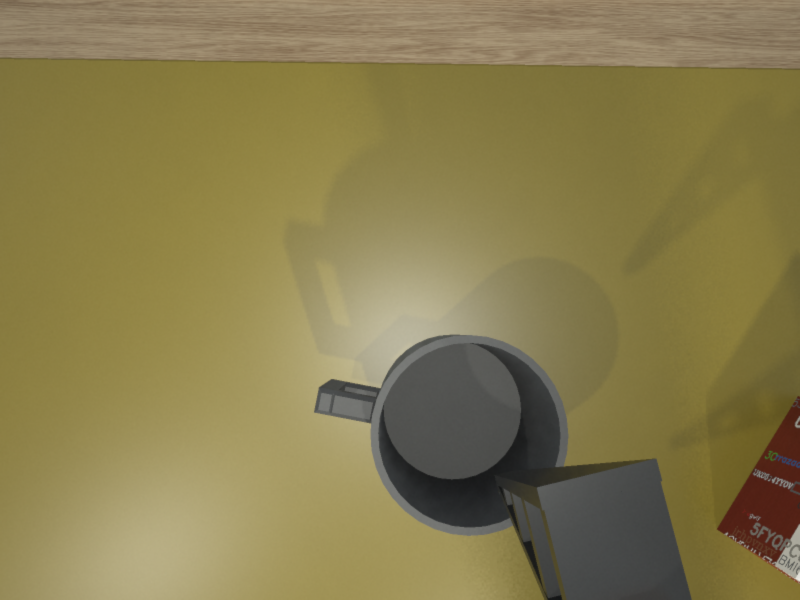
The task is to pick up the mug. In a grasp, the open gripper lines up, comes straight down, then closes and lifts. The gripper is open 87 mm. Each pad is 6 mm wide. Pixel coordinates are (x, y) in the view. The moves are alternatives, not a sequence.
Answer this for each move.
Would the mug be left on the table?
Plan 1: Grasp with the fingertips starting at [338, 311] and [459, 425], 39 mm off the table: No.
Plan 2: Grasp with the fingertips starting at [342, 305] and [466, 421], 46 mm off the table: No.
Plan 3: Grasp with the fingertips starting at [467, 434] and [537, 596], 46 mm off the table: No.
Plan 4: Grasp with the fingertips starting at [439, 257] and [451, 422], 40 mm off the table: No.
